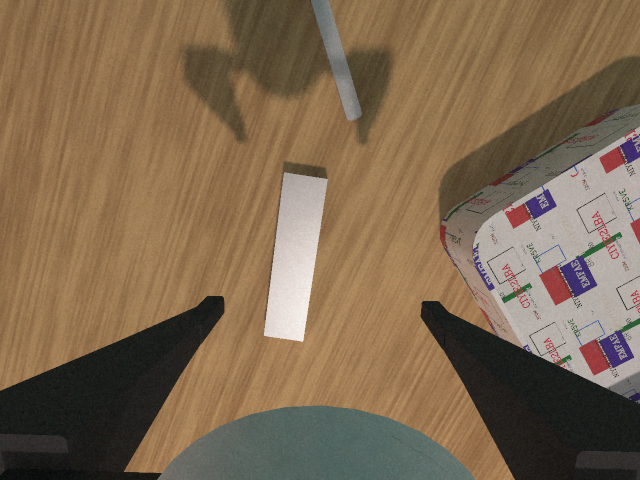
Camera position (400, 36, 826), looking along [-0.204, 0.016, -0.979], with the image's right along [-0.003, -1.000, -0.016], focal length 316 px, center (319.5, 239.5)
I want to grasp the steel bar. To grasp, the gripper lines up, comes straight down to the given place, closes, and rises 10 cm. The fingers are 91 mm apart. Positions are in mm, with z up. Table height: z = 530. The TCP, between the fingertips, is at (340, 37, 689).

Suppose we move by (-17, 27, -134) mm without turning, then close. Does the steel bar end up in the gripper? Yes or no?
No

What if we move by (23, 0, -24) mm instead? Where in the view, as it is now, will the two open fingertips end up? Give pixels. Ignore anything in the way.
(236, 245) and (409, 249)

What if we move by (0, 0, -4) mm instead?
(227, 301) and (418, 305)

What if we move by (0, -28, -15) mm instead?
(289, 292) and (468, 297)

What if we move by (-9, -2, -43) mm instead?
(251, 290) and (402, 293)
